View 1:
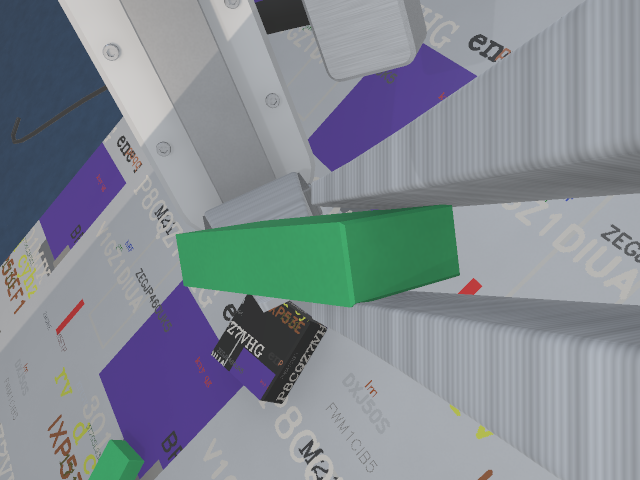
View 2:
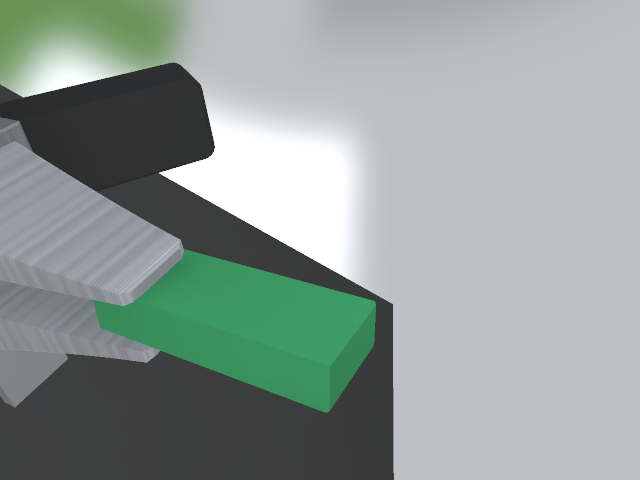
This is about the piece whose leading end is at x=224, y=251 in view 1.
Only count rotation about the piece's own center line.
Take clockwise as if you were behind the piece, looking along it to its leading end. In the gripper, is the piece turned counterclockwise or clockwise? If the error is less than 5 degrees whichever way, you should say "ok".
Counterclockwise
